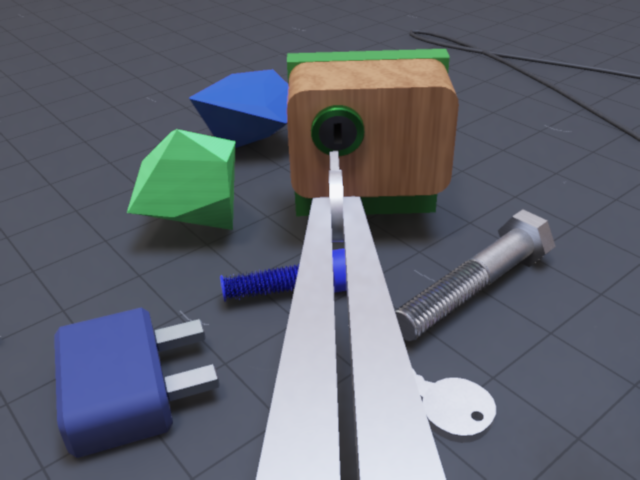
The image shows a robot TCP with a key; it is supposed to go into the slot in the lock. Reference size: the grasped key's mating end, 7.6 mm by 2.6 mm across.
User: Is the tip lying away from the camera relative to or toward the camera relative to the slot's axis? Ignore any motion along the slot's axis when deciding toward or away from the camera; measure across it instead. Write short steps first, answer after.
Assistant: Tip at (334, 157), slot at (337, 133)
Gap along the axis ≈ 14.0 mm
Pushed straight in, it lands at (333, 138)
Its miss has a component of 4.7 px away from the camera
Scale that way ≈ 2.52 px/mm
Offset = 4.7 / 2.52 = 1.9 mm
Answer: Away
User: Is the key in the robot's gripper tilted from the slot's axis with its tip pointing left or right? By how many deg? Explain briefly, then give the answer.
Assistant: Tip at (334, 157)
30 mm back along its center line: (336, 205)
If it were straight, that would be at (336, 205)
The difference has a component of 0.0 px left
At about 3.29 px/mm, that's 0.0 / 3.29 = 0.0 mm
Its tail end leans asin(0.0 / 30) = 0° that way
Answer: 0 degrees
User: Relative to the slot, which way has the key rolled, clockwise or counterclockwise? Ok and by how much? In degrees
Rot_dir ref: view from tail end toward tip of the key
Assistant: 0 degrees
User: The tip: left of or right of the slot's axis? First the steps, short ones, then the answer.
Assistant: Tip at (334, 157), slot at (337, 133)
Gap along the axis ≈ 14.0 mm
Pushed straight in, it lands at (333, 138)
Its miss has a component of 5.0 px left
Scale that way ≈ 2.8 px/mm
Offset = 5.0 / 2.8 = 1.8 mm
Answer: Left
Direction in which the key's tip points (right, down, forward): [-0.01, -0.59, 0.81]
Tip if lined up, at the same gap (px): (338, 152)
